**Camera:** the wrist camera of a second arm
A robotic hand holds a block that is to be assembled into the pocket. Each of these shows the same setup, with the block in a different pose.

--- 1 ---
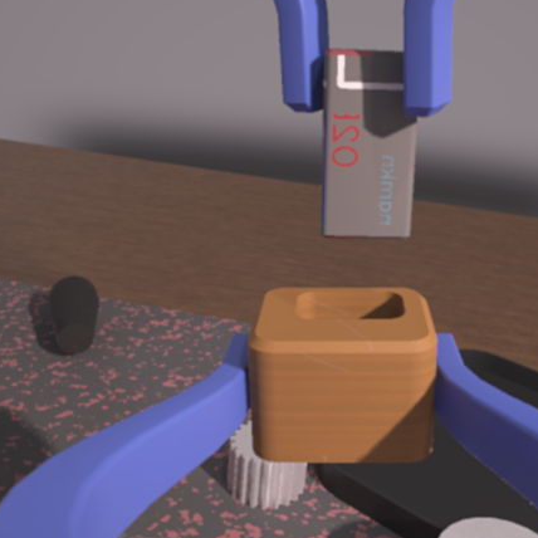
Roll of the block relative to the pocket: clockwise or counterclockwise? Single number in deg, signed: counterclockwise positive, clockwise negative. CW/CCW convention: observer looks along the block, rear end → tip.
3
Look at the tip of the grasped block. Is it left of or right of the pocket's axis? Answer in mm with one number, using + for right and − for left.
2.7
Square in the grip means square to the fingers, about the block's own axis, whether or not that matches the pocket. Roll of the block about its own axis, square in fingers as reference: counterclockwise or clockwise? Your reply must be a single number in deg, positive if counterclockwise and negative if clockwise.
29
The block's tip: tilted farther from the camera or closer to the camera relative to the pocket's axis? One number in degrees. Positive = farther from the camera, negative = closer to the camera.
-1
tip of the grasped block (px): (363, 233)
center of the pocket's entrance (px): (350, 304)

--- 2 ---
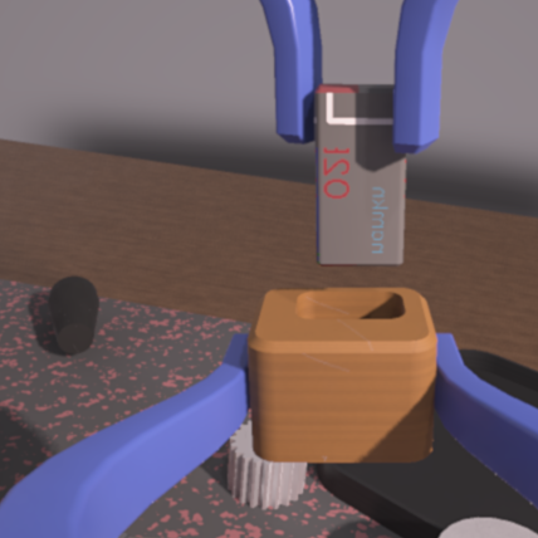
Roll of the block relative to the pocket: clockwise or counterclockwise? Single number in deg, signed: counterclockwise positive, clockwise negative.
0
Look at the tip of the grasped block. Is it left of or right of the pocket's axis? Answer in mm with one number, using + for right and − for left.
1.8
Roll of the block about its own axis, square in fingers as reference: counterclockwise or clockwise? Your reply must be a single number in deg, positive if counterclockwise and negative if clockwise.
26
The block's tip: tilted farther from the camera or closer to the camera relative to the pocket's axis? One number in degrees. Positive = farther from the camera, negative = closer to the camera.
0
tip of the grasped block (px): (359, 260)
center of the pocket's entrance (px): (350, 304)

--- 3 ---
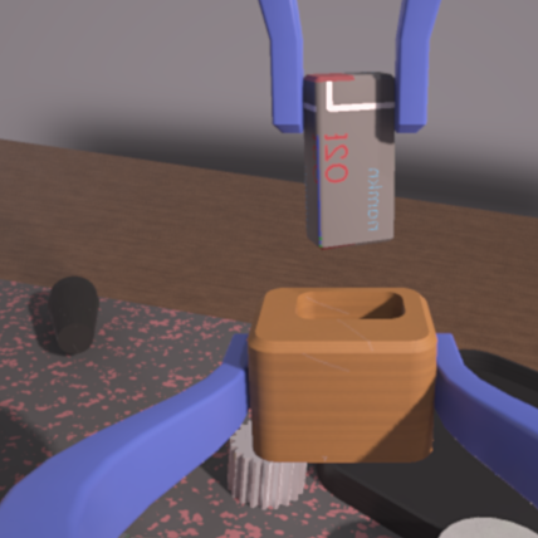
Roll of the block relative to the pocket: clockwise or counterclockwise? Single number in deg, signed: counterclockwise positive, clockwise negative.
21
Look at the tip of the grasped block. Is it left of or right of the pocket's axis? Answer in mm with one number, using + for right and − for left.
-0.1
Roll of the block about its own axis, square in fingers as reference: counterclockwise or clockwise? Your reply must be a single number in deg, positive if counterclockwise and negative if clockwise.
21
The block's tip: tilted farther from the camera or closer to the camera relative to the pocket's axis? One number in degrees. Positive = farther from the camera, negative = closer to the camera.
0
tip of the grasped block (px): (349, 240)
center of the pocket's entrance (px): (350, 304)

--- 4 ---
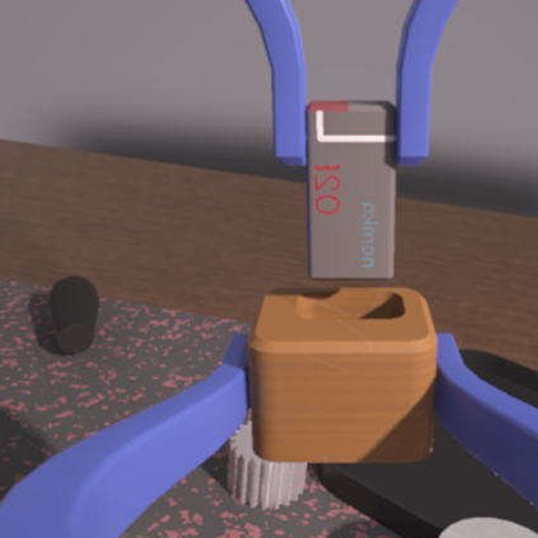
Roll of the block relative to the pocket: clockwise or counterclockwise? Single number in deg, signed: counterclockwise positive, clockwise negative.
0
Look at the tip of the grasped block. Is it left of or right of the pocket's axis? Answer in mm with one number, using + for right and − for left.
0.0
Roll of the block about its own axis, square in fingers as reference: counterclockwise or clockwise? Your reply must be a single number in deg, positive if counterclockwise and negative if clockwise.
0
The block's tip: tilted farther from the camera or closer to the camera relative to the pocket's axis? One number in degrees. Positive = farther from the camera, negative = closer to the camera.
0
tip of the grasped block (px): (350, 273)
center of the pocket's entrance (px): (350, 304)

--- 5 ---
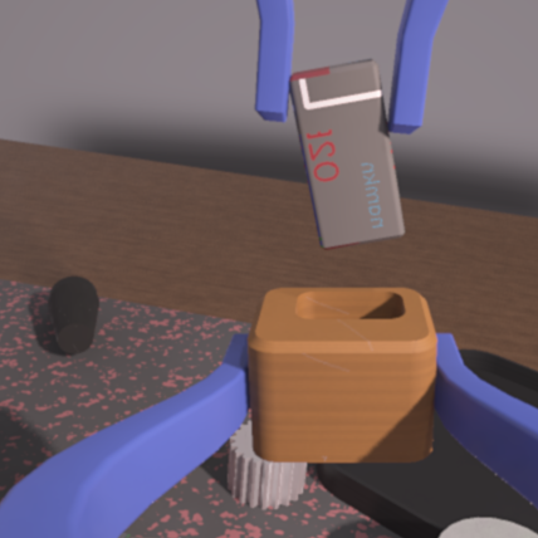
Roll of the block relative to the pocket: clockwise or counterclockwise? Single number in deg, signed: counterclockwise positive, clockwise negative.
1
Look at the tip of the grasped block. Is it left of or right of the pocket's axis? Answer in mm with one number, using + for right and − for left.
2.5
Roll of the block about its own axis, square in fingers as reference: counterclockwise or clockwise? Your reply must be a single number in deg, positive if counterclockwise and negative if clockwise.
0
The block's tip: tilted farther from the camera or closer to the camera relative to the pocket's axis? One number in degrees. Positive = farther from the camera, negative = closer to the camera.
0
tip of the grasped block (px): (362, 238)
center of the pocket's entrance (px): (350, 304)

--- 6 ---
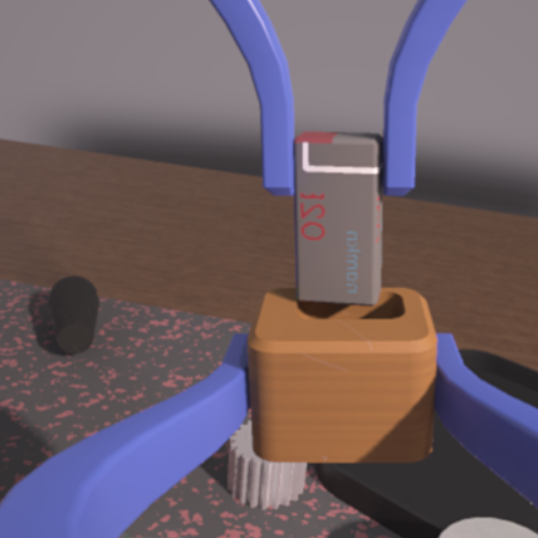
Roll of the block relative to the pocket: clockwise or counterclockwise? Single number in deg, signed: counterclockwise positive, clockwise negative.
-9
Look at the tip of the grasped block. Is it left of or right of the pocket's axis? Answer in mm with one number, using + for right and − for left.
-2.4
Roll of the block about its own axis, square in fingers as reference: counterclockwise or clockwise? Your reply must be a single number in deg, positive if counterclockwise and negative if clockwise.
-9
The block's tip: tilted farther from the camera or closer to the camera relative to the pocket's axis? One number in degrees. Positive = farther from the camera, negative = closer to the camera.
0
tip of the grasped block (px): (339, 297)
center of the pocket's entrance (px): (350, 304)

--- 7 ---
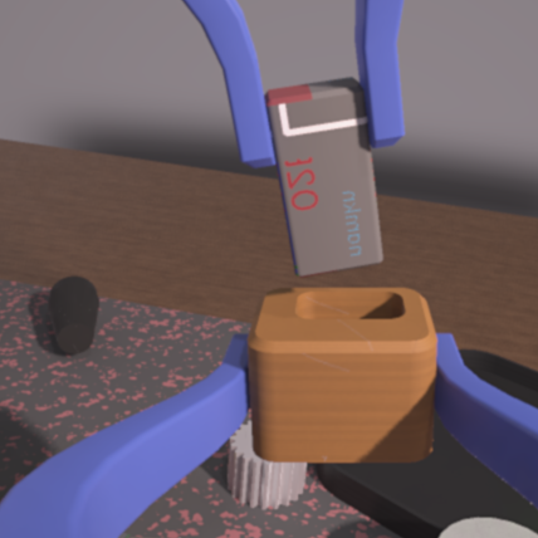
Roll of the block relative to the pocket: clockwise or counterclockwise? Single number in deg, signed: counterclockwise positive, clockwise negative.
7
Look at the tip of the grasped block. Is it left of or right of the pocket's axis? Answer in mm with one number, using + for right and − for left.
-2.7
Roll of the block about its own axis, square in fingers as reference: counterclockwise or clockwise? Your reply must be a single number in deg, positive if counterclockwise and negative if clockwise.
0
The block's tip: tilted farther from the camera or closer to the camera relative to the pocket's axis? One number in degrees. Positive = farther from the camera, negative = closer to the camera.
8
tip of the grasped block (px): (337, 262)
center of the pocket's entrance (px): (350, 304)
